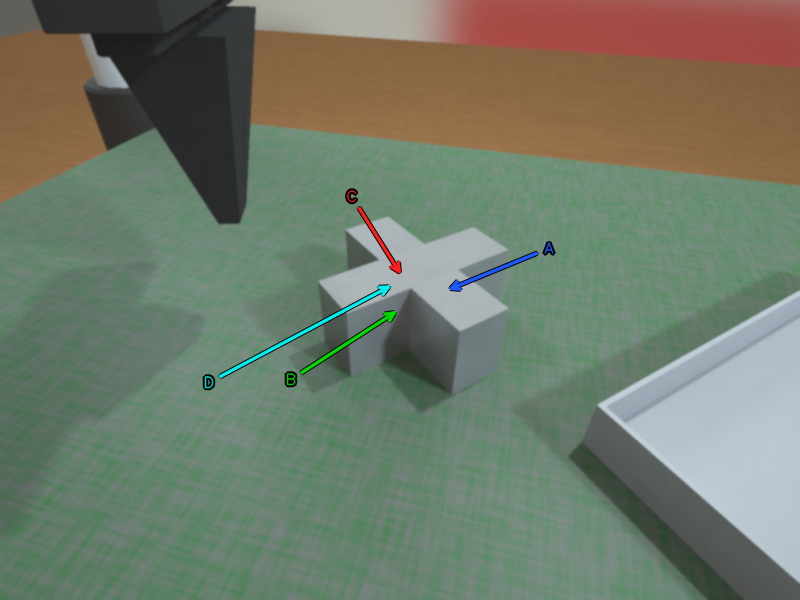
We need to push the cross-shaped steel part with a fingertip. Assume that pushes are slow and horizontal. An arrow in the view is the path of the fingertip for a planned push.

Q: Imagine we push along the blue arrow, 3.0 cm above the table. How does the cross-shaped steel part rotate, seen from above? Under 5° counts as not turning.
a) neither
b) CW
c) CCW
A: b
